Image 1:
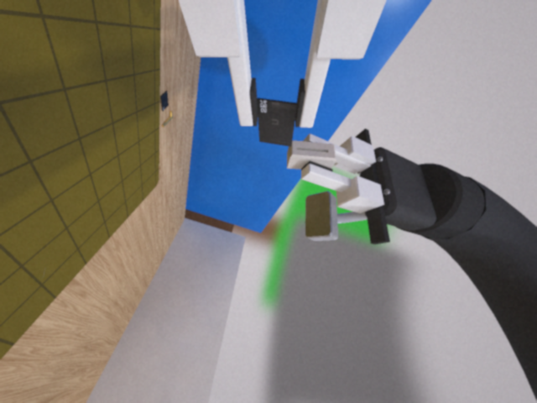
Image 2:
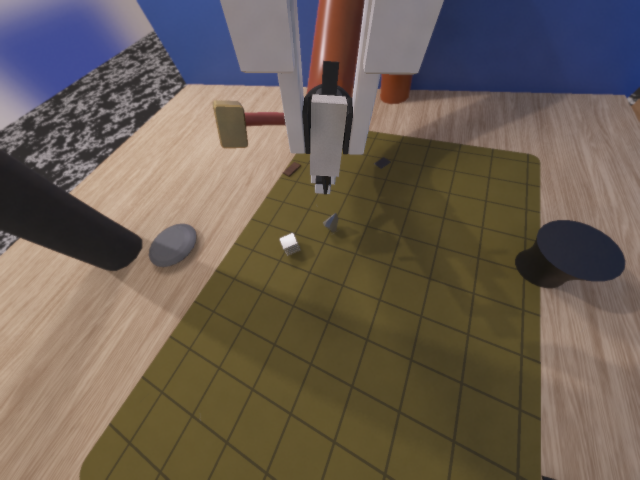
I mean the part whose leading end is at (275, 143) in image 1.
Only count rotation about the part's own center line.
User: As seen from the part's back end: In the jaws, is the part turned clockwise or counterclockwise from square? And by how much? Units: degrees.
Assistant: 10.3° clockwise

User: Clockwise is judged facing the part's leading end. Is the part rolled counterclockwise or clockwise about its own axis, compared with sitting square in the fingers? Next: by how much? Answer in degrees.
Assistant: 10.3° counterclockwise
